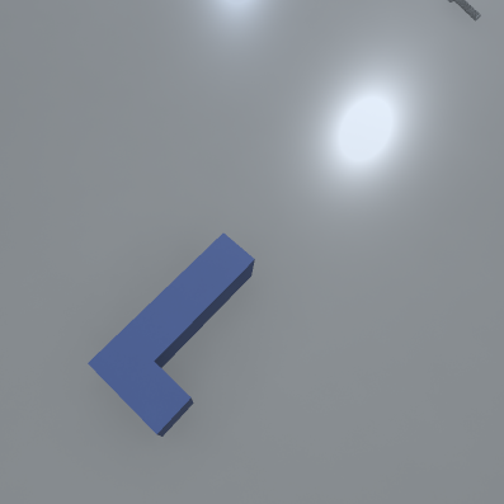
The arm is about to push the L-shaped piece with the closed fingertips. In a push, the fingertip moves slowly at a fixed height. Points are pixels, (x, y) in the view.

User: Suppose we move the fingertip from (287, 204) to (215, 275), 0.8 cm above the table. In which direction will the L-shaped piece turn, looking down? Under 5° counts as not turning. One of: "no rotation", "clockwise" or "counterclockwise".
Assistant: no rotation
